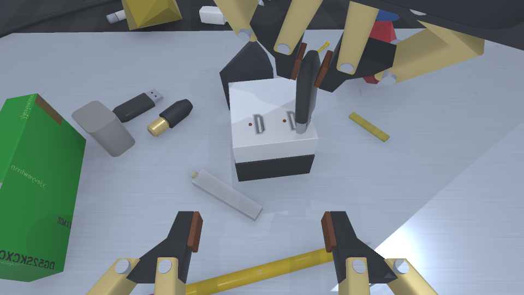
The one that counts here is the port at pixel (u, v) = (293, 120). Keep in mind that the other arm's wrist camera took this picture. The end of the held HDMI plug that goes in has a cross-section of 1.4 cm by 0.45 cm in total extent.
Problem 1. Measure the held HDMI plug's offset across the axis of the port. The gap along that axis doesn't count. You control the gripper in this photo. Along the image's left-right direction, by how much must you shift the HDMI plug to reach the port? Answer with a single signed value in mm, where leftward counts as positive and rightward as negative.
+6.4 mm
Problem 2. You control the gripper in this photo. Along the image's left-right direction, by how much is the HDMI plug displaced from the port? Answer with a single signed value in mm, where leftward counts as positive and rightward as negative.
-6.4 mm
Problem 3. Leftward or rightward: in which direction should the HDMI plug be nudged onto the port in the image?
Leftward
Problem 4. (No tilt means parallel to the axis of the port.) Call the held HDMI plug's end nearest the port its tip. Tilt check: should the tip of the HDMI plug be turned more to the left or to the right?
left
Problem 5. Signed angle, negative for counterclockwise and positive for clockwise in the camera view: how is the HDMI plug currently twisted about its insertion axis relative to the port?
32°
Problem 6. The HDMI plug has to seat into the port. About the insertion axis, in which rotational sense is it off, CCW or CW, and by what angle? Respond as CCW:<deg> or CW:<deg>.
CW:32
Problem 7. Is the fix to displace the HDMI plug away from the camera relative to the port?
Yes
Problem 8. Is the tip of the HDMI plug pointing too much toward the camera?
Yes
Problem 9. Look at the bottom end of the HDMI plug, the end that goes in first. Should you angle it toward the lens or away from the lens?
away
